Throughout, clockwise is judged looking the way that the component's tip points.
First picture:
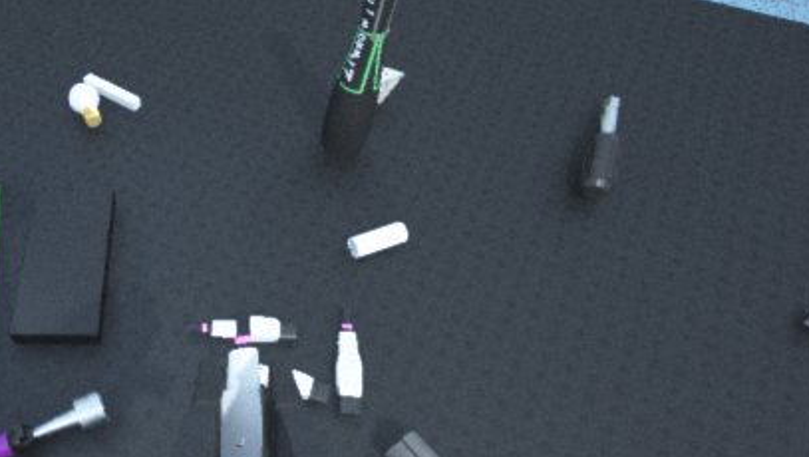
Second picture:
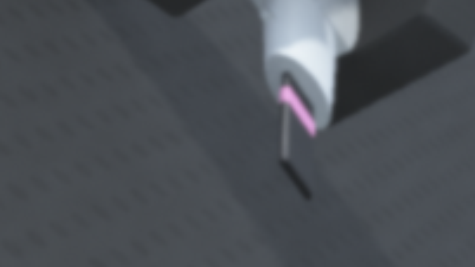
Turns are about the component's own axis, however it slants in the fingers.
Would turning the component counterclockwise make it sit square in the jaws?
No
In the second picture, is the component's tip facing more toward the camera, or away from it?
Toward
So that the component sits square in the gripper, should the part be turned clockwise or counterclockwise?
Clockwise
